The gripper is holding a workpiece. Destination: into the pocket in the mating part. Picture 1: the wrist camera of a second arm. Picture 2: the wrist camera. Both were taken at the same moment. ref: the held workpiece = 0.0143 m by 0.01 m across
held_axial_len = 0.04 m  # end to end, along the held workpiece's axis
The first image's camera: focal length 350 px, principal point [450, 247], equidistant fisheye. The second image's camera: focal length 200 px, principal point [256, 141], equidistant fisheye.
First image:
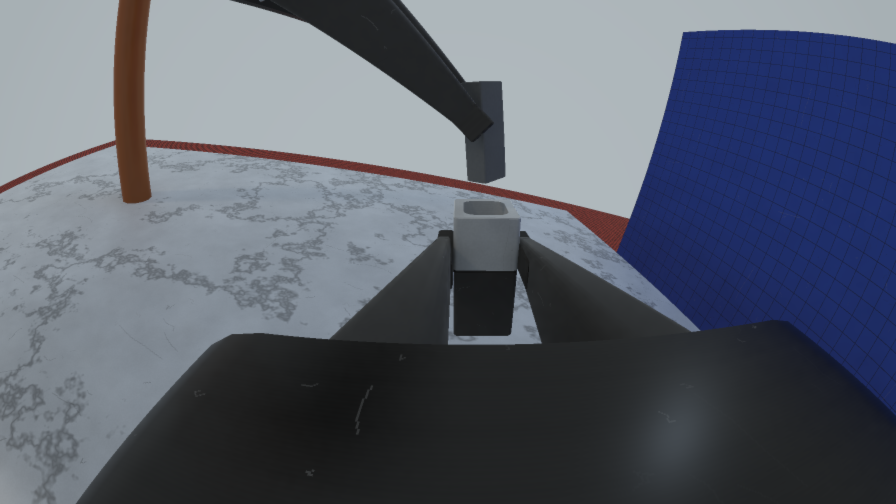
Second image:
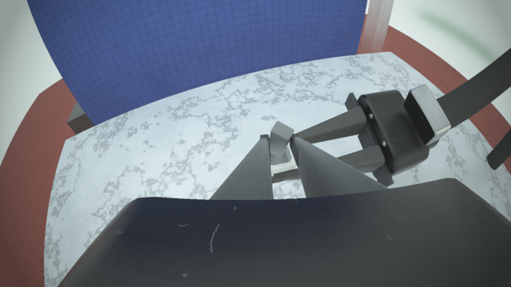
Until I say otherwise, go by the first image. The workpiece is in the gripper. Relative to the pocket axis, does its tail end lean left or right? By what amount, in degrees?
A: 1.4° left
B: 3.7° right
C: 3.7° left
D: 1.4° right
C
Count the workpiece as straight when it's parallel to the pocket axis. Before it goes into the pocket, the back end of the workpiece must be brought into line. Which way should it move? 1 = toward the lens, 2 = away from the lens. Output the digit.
2
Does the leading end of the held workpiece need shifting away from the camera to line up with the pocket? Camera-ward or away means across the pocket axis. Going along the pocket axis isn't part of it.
No
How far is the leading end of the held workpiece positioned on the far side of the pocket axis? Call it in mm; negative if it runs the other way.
3.3
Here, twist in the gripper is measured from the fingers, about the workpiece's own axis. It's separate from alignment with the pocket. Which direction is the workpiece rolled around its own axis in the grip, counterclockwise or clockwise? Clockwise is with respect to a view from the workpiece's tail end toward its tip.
Clockwise
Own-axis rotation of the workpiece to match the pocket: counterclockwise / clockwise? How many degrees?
42.4° counterclockwise
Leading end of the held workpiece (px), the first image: [486, 178]
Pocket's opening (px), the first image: [485, 207]
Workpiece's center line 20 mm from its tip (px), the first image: [484, 131]
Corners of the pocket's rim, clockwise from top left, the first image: [463, 200], [503, 201], [510, 215], [463, 214]
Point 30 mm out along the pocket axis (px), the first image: [486, 134]
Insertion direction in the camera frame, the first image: [0.00, 0.93, 0.37]
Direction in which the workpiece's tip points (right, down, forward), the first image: [0.07, 0.90, 0.42]
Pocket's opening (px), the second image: [279, 155]
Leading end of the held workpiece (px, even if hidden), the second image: [275, 150]
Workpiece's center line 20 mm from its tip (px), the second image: [279, 141]
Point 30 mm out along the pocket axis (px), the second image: [281, 140]
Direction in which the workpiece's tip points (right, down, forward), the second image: [-0.03, 0.39, 0.92]
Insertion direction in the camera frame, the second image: [0.04, 0.44, 0.90]
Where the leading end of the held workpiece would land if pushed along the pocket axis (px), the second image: [275, 155]
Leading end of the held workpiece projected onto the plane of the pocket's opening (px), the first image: [486, 205]
